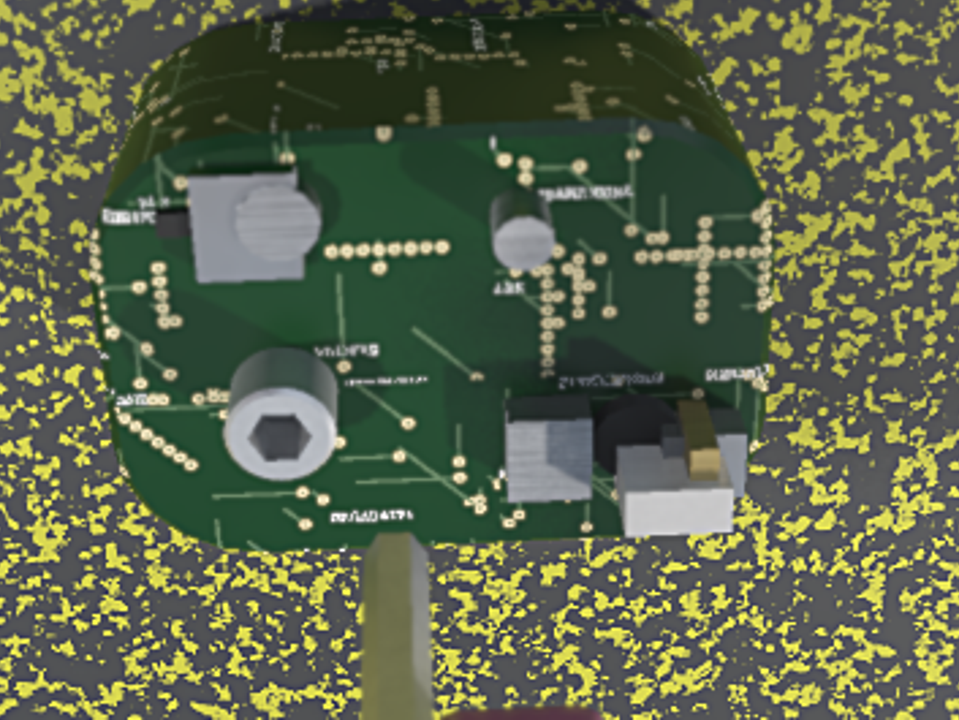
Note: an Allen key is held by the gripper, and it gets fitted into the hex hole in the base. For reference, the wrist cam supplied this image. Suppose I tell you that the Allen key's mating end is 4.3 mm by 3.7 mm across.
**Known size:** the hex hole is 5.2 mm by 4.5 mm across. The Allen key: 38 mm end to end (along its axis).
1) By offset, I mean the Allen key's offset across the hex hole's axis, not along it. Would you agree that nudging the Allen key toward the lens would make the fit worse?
Yes
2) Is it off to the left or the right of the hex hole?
right
